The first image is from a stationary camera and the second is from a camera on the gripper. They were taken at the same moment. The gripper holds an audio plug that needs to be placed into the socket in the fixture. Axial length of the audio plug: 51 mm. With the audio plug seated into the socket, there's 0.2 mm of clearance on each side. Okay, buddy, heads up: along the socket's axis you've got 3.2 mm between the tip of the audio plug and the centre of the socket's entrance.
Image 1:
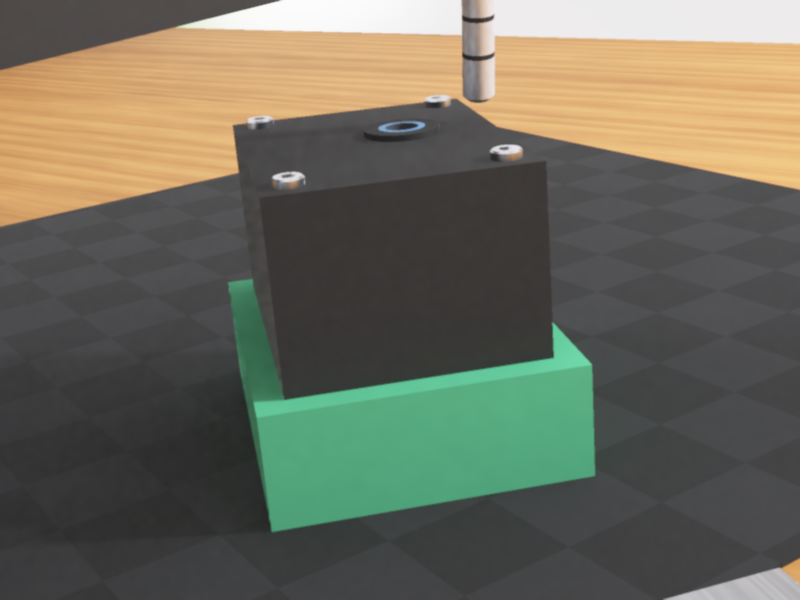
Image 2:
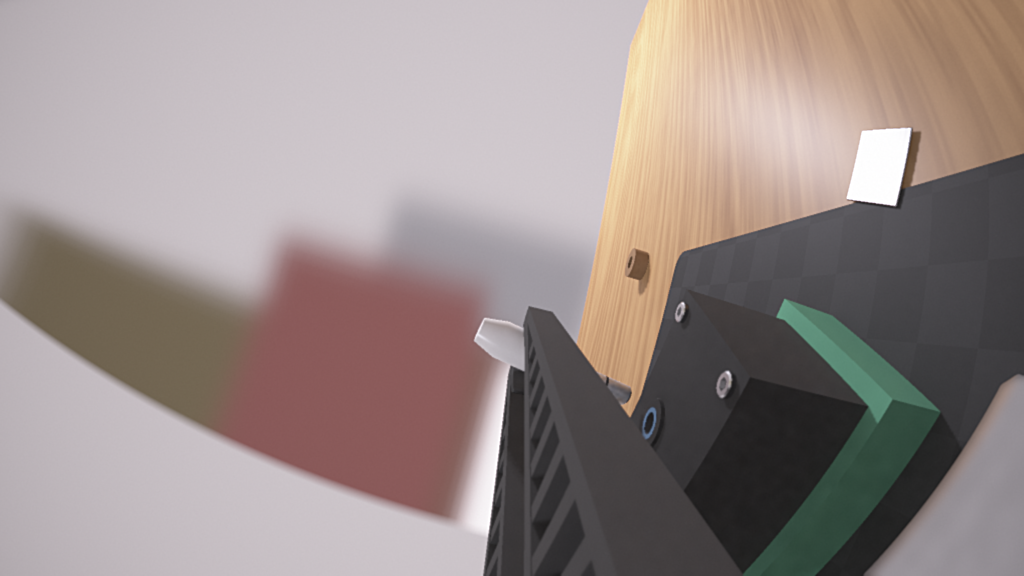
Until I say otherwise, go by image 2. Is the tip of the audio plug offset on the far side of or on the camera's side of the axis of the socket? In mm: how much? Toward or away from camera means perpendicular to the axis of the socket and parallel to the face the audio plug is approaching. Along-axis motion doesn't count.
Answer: far side, 15.5 mm

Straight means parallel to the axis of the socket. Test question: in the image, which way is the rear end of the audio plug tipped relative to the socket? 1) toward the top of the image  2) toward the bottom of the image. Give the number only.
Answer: 1

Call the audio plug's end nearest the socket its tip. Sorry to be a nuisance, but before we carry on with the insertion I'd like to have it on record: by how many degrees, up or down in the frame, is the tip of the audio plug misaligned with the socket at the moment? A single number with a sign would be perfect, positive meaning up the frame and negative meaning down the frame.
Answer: -9.1°

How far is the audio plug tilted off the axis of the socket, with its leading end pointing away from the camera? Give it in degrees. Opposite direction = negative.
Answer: +5.5

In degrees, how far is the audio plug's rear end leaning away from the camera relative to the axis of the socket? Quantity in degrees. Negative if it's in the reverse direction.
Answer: -5.5

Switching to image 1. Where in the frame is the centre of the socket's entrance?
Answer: [401, 126]

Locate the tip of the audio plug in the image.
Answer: [478, 98]

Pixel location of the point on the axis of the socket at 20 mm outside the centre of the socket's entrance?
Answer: [393, 23]

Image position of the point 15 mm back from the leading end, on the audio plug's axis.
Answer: [477, 25]

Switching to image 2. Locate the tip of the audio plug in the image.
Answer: [628, 396]

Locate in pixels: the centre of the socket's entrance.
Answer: [649, 423]

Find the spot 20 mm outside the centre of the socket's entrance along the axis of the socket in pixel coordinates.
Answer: [583, 408]

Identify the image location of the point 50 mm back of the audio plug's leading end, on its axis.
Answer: [483, 331]

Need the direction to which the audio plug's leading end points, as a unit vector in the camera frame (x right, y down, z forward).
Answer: [0.90, 0.43, 0.07]

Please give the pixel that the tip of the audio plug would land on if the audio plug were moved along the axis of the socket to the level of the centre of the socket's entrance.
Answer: [637, 398]

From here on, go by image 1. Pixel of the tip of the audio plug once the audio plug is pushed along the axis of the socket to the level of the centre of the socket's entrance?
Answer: [479, 114]

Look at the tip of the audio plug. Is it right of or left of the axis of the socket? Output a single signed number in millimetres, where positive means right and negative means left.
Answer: +15.5

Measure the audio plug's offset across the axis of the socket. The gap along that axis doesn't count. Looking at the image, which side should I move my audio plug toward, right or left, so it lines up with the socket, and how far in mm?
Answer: Left, 15.5 mm
